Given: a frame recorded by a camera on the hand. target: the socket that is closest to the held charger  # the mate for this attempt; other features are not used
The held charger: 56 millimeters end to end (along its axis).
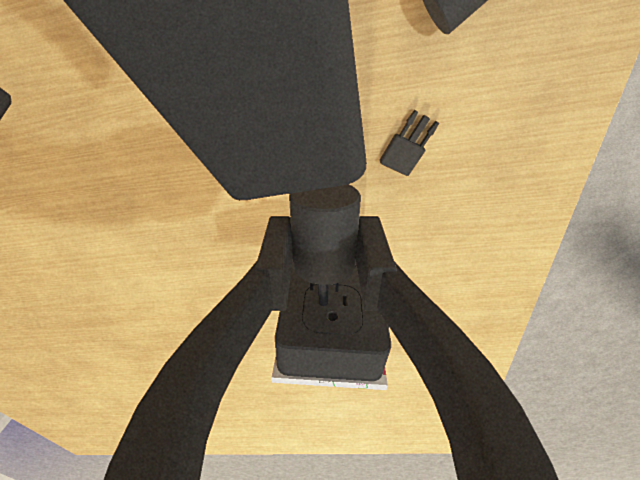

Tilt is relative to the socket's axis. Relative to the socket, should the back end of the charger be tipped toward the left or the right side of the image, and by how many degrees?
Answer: Toward the right side, 3 degrees
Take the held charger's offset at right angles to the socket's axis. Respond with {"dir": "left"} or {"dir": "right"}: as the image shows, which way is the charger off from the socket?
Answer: {"dir": "left"}
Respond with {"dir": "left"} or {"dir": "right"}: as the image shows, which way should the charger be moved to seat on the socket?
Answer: {"dir": "right"}
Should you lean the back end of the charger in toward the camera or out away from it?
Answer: toward
